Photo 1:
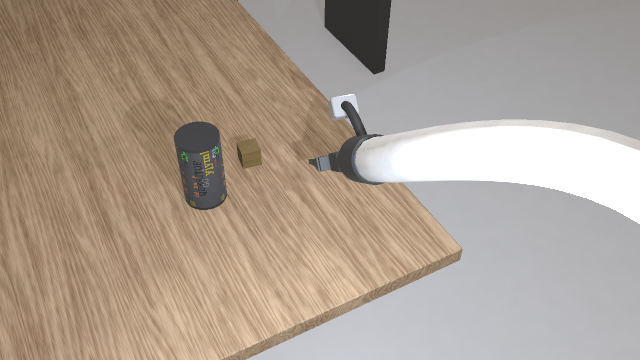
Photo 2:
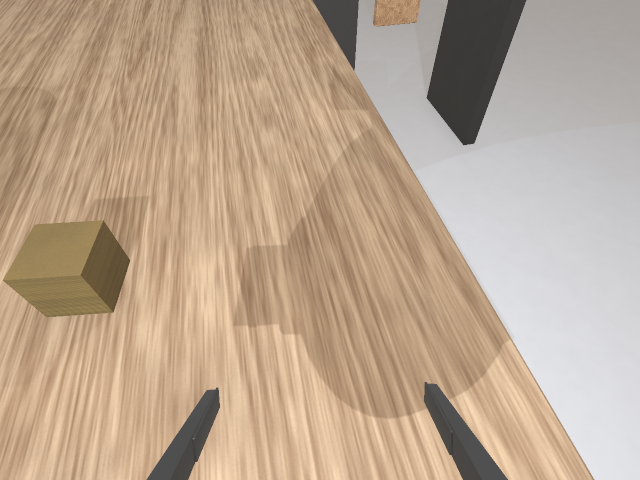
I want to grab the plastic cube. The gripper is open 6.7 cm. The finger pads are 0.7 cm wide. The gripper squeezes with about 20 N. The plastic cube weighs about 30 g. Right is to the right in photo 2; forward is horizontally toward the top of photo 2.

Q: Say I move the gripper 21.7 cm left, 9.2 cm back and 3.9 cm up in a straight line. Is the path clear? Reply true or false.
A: true
